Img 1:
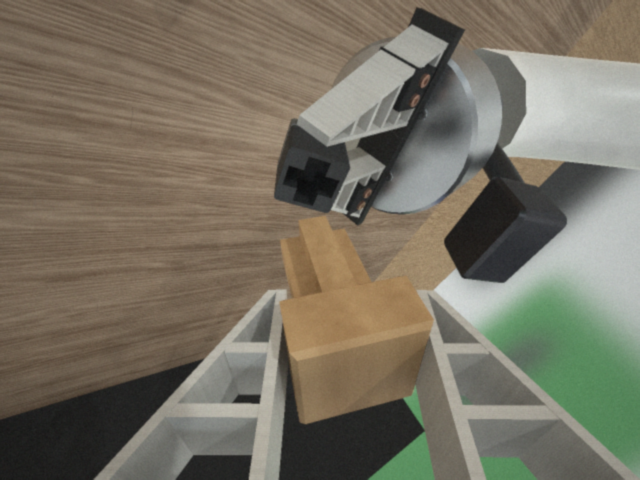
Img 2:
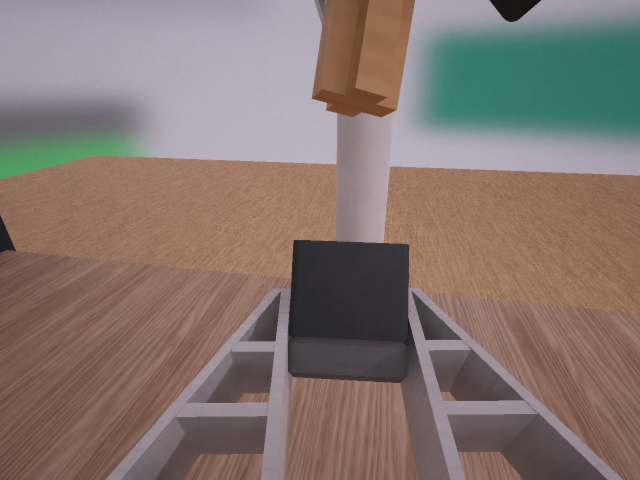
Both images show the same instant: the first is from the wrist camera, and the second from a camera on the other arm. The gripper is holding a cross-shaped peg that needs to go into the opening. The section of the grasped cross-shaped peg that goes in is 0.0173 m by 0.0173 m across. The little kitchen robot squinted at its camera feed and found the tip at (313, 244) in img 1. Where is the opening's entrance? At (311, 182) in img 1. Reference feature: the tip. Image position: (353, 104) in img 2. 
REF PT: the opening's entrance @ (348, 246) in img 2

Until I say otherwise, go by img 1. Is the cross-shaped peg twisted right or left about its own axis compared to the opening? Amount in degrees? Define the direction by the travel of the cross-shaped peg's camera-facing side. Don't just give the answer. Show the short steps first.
Across its tip, its midline runs from (281, 250) to (344, 238)
Matched to the opening, that would run from (282, 240) to (342, 248)
So it's rolled about 21° left
Answer: left, 21°
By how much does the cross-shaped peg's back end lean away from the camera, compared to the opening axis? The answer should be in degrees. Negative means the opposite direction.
-3
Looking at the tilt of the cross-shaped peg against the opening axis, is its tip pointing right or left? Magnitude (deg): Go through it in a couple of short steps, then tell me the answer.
Tip at (313, 244)
30 mm back along its center line: (346, 335)
If it were straight, that would be at (317, 343)
The difference has a component of 29.5 px right
At about 4.95 px/mm, that's 29.5 / 4.95 = 6.0 mm
Its back end leans asin(6.0 / 30) = 12° that way, so its tip points left
Answer: left, 12°
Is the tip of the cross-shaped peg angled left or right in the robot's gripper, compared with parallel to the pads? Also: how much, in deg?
left, 14°
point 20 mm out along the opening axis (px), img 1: (312, 219)
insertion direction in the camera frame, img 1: [-0.04, -0.66, 0.75]
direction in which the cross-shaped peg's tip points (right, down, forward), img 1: [-0.24, -0.61, 0.76]
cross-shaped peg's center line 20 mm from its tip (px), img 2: (368, 9)
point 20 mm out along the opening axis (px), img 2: (351, 153)
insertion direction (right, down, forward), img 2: [-0.04, 0.99, -0.10]
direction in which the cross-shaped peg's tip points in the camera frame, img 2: [-0.15, 0.99, 0.07]
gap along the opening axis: 31.1 mm
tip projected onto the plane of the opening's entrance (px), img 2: (349, 246)
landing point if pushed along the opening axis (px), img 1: (311, 182)
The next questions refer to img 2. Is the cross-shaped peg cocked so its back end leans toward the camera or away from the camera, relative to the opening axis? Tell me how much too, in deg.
toward, 9°
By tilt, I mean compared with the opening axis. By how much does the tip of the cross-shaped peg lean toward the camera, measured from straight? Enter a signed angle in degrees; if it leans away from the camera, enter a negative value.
-9°
